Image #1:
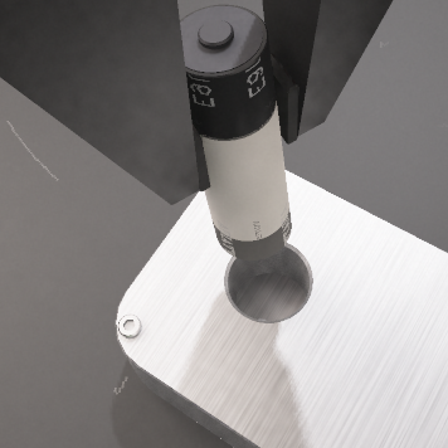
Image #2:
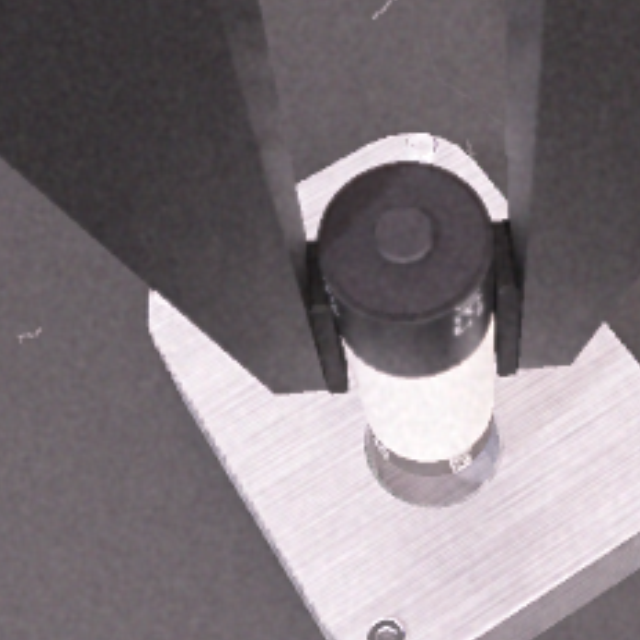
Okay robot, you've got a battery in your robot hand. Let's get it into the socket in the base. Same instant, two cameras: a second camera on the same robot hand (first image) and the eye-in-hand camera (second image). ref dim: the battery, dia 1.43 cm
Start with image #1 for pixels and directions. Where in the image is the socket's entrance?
(268, 279)
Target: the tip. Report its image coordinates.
(253, 227)
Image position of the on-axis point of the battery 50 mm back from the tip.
(216, 37)
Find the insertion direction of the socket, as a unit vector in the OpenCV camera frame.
[0.10, 0.55, 0.83]
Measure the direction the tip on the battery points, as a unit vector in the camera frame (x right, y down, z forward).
[0.14, 0.63, 0.76]
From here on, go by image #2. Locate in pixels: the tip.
(431, 416)
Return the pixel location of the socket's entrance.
(434, 440)
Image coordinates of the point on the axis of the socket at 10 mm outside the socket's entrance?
(430, 409)
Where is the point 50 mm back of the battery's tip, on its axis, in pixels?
(404, 238)
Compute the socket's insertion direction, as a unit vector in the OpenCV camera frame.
[0.08, 0.48, 0.88]
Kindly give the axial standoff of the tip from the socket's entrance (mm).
17 mm
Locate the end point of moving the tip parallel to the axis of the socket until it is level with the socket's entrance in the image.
(437, 470)
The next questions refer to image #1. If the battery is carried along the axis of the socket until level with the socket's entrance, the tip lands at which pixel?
(257, 263)
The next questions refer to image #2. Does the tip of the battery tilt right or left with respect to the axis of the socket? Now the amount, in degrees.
right, 1°
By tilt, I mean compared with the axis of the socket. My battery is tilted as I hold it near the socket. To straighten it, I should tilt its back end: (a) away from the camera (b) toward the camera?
a
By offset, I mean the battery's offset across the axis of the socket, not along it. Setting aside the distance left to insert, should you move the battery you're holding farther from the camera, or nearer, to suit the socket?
Farther
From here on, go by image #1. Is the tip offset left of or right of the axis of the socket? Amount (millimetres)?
left, 2 mm
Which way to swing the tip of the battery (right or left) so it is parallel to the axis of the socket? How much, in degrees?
left, 2°
